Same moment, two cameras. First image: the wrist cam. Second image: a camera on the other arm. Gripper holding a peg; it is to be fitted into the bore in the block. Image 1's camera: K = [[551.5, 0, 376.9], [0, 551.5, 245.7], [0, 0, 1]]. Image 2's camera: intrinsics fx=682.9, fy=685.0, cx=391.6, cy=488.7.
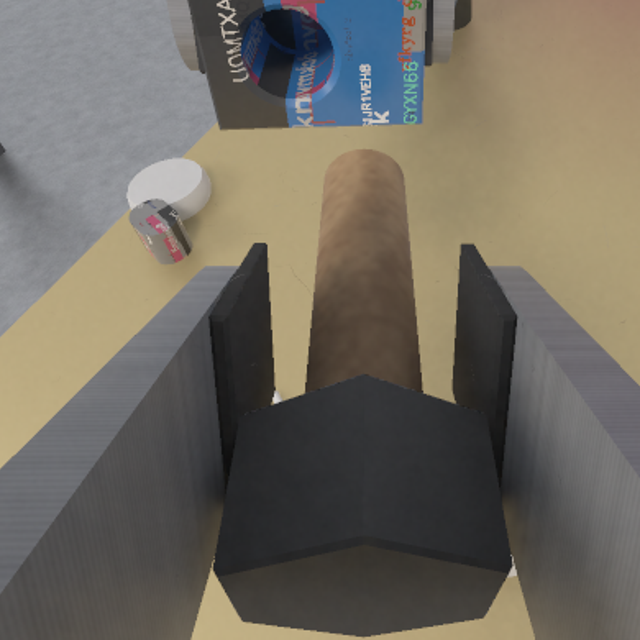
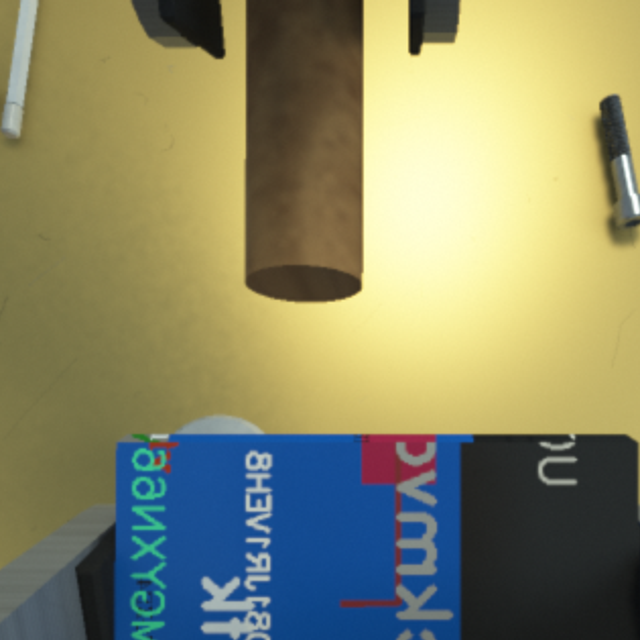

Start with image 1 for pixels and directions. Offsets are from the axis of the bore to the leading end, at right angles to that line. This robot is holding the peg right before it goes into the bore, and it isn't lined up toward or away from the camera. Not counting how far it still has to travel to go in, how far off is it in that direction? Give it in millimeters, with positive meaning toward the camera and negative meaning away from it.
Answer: -11.4 mm
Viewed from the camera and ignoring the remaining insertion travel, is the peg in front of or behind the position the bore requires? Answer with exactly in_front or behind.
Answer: behind
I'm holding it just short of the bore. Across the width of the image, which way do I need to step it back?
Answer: To the left.
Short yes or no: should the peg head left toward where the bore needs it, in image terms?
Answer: Yes
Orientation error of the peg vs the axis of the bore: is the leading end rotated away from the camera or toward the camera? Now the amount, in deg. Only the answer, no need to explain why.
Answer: 0 deg
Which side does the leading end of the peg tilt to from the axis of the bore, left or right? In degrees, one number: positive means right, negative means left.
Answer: 0
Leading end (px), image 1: [364, 183]
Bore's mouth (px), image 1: [287, 59]
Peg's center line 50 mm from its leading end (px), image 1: [363, 442]
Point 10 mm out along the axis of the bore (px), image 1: [281, 83]
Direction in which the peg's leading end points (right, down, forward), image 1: [-0.02, -0.68, 0.73]
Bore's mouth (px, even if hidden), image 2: [427, 447]
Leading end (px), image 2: [304, 285]
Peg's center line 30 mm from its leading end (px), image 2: [305, 47]
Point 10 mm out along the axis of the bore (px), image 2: [427, 351]
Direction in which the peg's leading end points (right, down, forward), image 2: [0.00, 1.00, -0.02]
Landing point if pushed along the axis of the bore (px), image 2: [304, 457]
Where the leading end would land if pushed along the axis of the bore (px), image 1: [364, 122]
